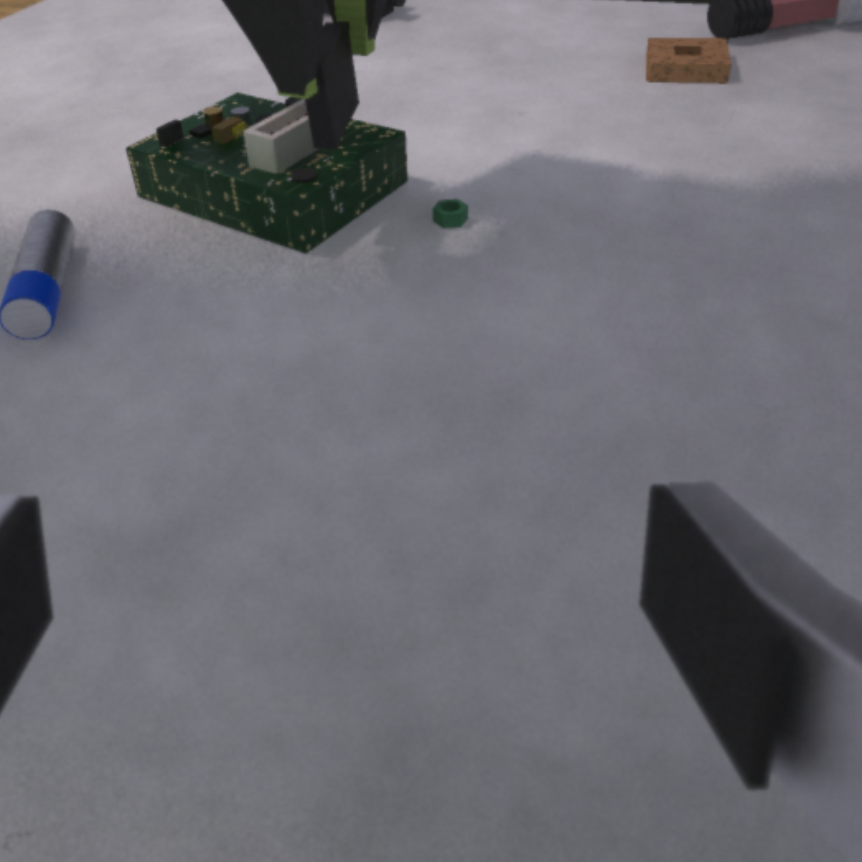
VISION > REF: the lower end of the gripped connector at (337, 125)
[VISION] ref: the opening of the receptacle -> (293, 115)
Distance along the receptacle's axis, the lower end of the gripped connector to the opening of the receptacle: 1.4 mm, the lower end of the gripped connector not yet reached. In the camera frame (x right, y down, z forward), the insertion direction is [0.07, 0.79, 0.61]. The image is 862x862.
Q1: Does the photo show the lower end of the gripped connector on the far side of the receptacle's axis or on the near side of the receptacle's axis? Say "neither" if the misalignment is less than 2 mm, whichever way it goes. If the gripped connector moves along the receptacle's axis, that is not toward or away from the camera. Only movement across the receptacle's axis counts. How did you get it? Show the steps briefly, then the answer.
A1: Leading end at (337, 125), receptacle at (293, 115)
Gap along the axis ≈ 1.4 mm
Pushed straight in, it lands at (338, 129)
Its miss has a component of 18.7 px to the near side
Scale that way ≈ 1.28 px/mm
Offset = 18.7 / 1.28 = 14.6 mm
Answer: Near side

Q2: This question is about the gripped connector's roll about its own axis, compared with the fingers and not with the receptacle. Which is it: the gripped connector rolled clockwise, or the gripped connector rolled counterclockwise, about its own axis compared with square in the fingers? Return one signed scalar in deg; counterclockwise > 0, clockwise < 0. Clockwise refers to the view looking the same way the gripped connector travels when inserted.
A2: 13

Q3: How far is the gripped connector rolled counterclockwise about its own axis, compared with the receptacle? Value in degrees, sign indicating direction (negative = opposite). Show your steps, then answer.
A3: Across its leading end, its midline runs from (327, 125) to (348, 125)
Matched to the receptacle, that would run from (328, 123) to (346, 127)
So it's rolled about 22° counterclockwise
Answer: 22

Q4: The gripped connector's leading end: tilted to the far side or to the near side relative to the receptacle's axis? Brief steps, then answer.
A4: Leading end at (337, 125)
20 mm back along its center line: (327, 61)
If it were straight, that would be at (331, 59)
The difference has a component of 1.4 px to the near side
At about 1.19 px/mm, that's 1.4 / 1.19 = 1.2 mm
Its tail end leans asin(1.2 / 20) = 3° that way, so its leading end points to the far side
Answer: Far side

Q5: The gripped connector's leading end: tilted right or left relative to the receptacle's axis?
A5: Right

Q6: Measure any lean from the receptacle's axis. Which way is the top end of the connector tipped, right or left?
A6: It's tipped left.

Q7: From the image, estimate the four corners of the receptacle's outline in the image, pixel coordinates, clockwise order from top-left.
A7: (253, 130), (313, 97), (330, 101), (271, 134)

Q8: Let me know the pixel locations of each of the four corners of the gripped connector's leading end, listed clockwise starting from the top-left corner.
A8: (339, 104), (359, 103), (336, 148), (314, 148)

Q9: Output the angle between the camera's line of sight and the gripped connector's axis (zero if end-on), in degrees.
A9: 64

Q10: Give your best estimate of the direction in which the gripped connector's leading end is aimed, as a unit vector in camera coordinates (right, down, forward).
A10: [0.13, 0.75, 0.65]
